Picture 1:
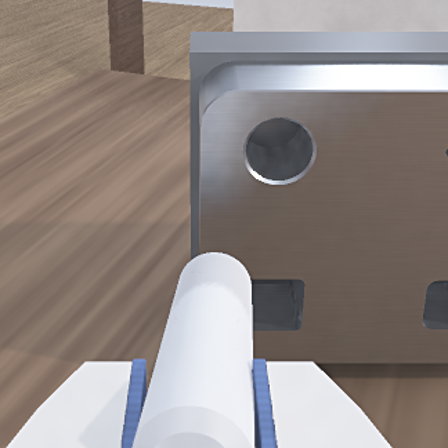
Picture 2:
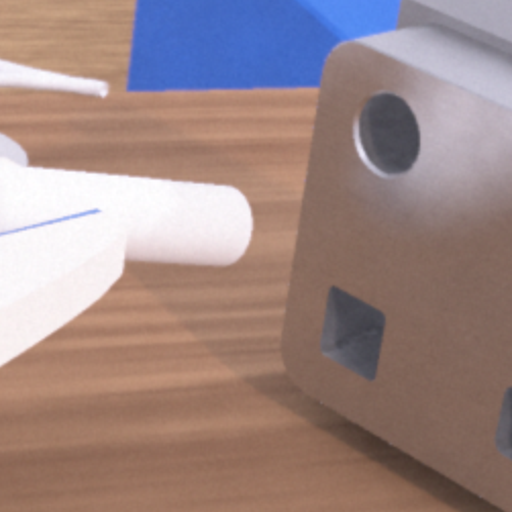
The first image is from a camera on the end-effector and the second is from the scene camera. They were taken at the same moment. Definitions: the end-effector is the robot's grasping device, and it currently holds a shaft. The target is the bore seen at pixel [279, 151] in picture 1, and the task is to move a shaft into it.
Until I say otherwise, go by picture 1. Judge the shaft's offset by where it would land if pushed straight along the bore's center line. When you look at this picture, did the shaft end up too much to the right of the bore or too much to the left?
left
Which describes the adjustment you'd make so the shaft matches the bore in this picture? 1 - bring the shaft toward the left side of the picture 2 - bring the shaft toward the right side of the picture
2
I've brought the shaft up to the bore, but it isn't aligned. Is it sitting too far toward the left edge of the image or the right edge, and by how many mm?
The left edge, 16.9 mm
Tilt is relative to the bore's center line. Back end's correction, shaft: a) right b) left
a
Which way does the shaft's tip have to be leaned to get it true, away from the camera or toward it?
Toward
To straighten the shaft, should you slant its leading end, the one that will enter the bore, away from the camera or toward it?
toward
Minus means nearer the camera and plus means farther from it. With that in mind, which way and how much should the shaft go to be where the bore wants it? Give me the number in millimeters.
-16.8 mm
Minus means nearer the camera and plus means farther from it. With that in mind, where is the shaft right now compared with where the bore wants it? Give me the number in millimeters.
+16.8 mm
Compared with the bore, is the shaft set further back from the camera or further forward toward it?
Further back
